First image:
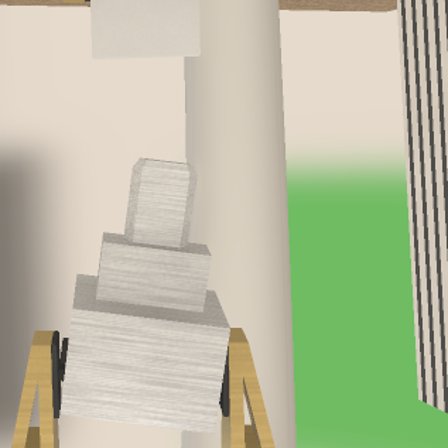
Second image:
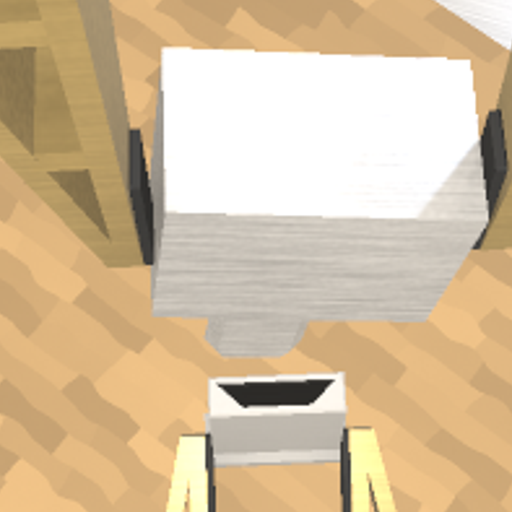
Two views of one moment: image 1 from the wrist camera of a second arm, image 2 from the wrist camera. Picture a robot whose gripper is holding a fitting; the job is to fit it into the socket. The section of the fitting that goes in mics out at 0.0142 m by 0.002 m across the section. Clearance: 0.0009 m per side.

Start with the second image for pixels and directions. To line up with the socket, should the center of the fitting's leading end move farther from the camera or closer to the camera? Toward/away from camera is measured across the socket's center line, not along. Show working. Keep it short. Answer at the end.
The second image: tip at (250, 352), socket at (276, 393)
The first image: tip at (166, 161), socket at (145, 57)
Let g be the gap along the axis, d the offset away from the second image's camera, and s the offset to the right in the second image
s ≈ -4.0 mm
In the second image it looks 6.0 mm out along the axis: 0.37 g + 0.93 d + 0.03 s = 6.0
In the first image it looks 22.5 mm out along the axis: 1.0 g - 0.03 d = 22.5
Solving: g = 22.4 mm, d = -2.3 mm
Final answer: Farther
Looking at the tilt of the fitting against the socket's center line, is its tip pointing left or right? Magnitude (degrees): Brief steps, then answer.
Tip at (250, 352)
50 mm back along its center line: (314, 159)
If it were straight, that would be at (245, 162)
The difference has a component of 69.1 px right
At about 9.44 px/mm, that's 69.1 / 9.44 = 7.3 mm
Its tail end leans asin(7.3 / 50) = 8° that way, so its tip points left
Final answer: Left, 8°
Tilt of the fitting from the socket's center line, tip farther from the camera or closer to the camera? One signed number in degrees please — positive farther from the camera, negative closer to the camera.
-1
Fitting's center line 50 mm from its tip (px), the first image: (137, 378)
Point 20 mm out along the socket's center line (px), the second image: (277, 344)
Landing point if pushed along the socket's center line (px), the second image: (252, 406)
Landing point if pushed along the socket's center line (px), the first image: (165, 57)
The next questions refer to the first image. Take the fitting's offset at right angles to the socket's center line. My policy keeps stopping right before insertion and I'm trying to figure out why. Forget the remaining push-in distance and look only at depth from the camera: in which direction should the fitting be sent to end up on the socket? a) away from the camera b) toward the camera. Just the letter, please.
a
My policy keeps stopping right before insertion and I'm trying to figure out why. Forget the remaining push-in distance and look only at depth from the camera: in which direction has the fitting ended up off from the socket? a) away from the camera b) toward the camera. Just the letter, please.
b
